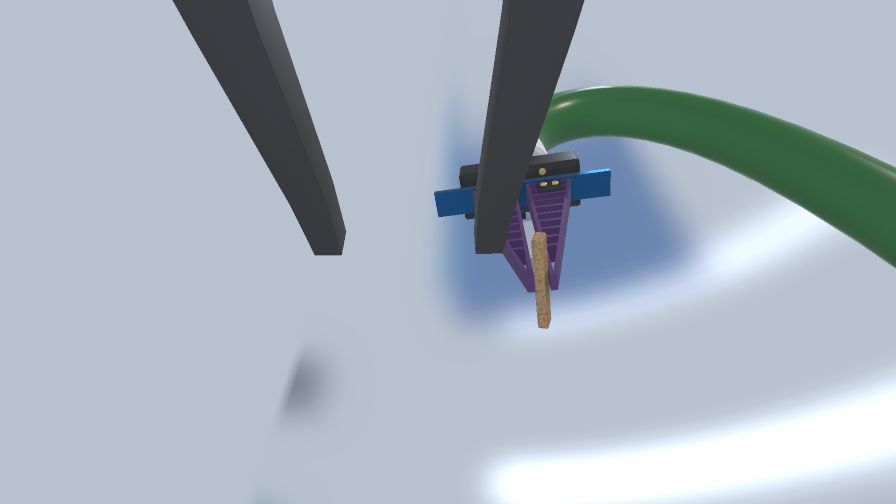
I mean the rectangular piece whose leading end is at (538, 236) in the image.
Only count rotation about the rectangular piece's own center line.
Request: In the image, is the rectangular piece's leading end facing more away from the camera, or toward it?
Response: toward
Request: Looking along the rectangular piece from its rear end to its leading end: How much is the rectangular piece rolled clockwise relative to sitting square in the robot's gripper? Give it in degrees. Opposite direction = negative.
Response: -20
